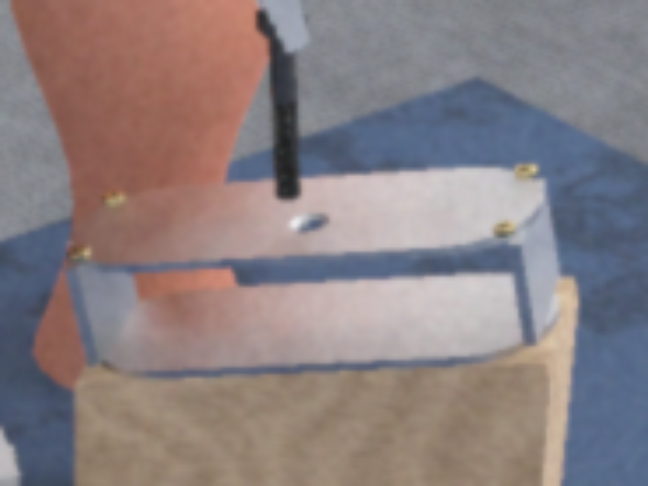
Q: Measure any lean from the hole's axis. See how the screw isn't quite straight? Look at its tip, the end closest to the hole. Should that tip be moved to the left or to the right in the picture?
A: Right
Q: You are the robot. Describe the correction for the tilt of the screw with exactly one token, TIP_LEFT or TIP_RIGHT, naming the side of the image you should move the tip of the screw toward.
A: TIP_RIGHT
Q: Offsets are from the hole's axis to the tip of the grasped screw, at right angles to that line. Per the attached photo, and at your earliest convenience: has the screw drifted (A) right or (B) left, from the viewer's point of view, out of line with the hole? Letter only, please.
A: B
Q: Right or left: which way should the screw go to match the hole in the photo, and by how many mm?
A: Right, 3.5 mm
